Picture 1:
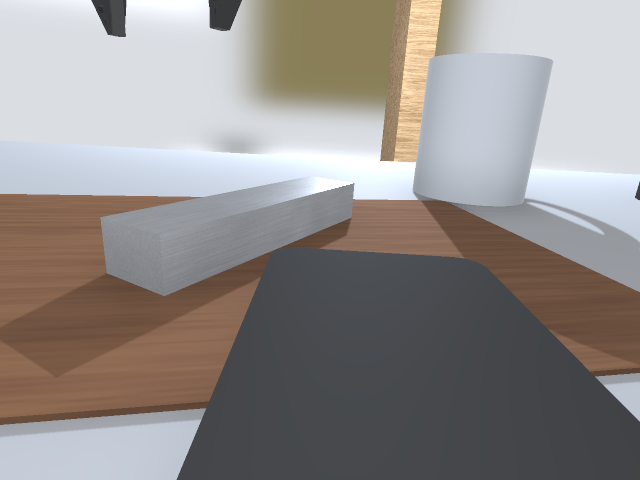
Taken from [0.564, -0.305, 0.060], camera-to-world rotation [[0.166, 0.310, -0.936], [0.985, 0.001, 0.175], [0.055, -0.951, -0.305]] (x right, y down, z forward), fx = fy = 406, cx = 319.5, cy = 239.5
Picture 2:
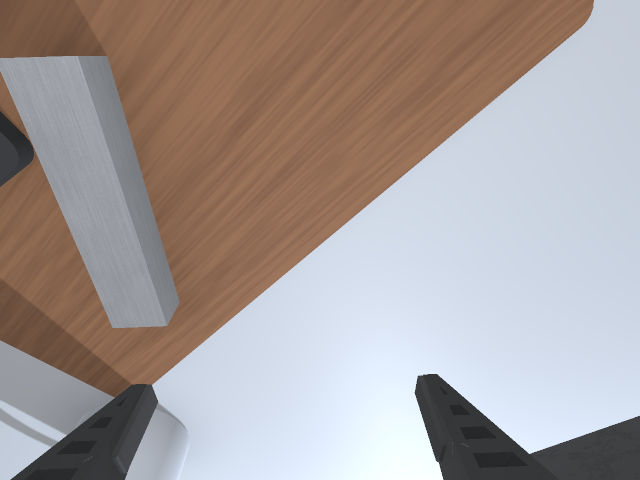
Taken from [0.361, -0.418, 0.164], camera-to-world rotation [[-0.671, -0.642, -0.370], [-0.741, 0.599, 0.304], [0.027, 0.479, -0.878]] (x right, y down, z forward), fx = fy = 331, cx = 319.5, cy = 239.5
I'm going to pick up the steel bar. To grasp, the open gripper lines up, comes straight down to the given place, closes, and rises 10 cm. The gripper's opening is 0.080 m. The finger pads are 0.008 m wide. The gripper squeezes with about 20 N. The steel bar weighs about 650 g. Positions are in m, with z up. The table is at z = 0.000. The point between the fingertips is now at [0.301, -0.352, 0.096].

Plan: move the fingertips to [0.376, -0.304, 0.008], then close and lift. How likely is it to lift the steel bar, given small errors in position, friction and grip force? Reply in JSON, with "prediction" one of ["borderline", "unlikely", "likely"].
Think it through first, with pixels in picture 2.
Open fingertips: [41, 210] and [203, 205]
Their height above the table: 0.008 m
Way in: clear.
The fingers overlap it by 0.013 m from their tips.
Width at the pads: 0.030 m
Once gripped, the pads press on it head-on.
Weight: about 650 g
Center of mass: [110, 211], 0.001 m horizontally from the middle of where it's gripped
The pads can hold that.
Answer: {"prediction": "likely"}
